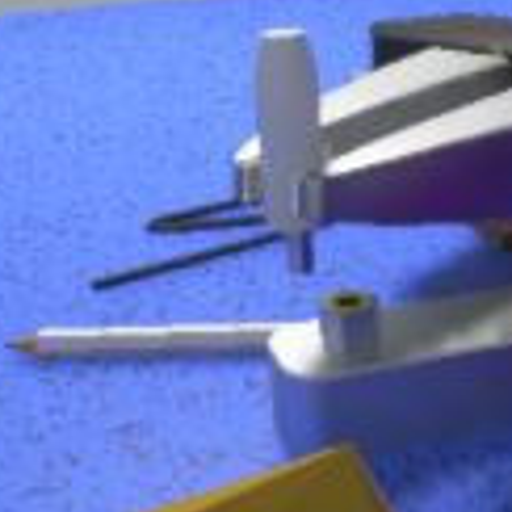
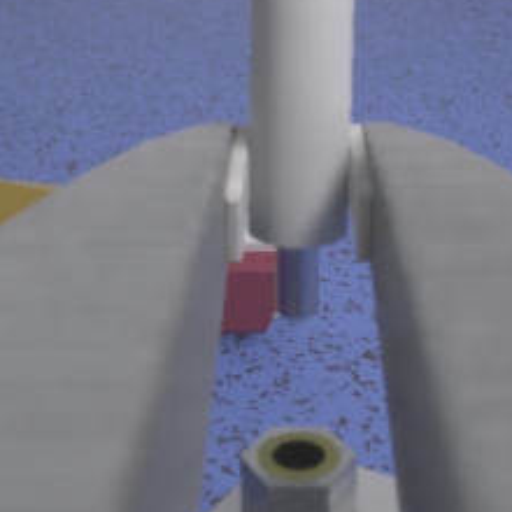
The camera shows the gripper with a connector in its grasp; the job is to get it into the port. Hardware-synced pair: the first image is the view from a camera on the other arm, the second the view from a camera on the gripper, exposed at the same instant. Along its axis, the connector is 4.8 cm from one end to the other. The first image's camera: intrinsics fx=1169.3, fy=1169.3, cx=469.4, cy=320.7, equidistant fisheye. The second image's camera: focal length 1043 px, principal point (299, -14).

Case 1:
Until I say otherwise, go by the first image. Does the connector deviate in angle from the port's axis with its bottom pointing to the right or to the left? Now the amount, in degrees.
1 degree right
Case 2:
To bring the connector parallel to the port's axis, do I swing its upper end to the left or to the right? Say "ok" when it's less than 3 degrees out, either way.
ok
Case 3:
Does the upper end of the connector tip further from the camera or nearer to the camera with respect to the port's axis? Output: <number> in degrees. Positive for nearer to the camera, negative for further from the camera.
0
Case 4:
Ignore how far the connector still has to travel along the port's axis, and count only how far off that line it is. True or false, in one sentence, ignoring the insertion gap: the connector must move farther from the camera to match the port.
True, it must move farther from the camera.
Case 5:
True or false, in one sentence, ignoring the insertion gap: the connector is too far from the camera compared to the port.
False, it is not too far from the camera.
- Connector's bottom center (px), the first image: (302, 273)
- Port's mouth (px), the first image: (348, 301)
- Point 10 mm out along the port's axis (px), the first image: (345, 256)
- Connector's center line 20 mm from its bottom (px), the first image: (293, 177)
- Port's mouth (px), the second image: (298, 455)
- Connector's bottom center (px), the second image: (296, 314)
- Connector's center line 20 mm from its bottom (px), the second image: (299, 159)
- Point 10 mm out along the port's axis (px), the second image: (298, 372)
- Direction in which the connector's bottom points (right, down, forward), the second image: [-0.02, 0.99, 0.12]
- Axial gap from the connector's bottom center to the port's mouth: 10.8 mm
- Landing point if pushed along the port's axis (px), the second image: (296, 395)
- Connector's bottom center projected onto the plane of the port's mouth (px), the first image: (306, 322)
